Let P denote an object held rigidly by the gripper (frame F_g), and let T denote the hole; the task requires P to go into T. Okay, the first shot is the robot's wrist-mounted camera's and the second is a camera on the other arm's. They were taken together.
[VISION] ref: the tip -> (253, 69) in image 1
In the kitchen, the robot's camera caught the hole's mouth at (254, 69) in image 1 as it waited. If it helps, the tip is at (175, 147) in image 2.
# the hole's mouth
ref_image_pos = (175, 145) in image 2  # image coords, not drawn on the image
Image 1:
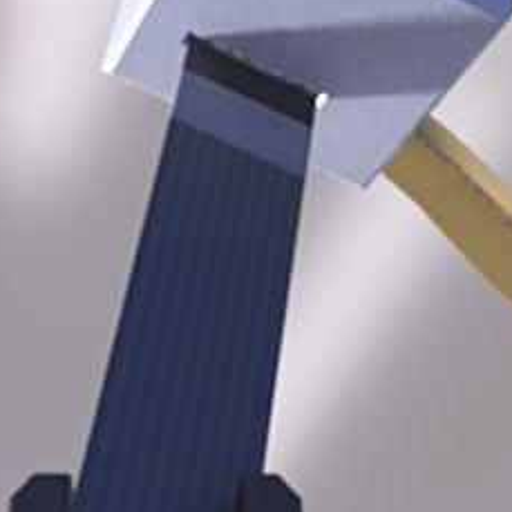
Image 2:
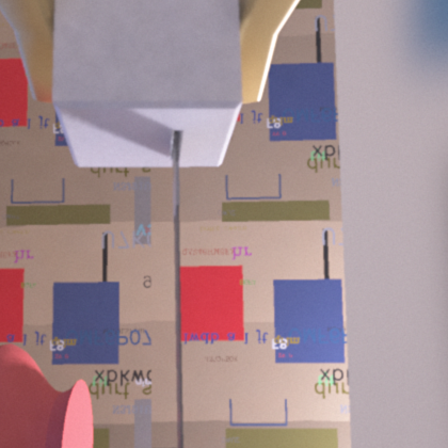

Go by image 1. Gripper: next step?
It's lined up and straight, so slide it straight in.
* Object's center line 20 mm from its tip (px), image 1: (219, 240)
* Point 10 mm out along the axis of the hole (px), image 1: (238, 149)
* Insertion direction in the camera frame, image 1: [0.17, -0.71, 0.68]
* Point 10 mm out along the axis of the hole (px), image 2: (177, 213)
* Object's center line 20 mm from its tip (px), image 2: (177, 285)
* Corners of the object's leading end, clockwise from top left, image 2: (175, 133), (178, 133), (175, 159), (172, 159)
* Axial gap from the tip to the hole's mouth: 0.2 mm
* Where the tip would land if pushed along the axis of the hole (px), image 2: (175, 145)
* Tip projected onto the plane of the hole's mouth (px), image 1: (253, 68)
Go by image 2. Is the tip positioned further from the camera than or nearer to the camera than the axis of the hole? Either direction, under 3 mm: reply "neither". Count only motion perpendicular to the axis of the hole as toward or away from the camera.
neither
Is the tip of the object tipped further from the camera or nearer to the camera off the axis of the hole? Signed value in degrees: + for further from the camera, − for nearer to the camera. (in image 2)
0
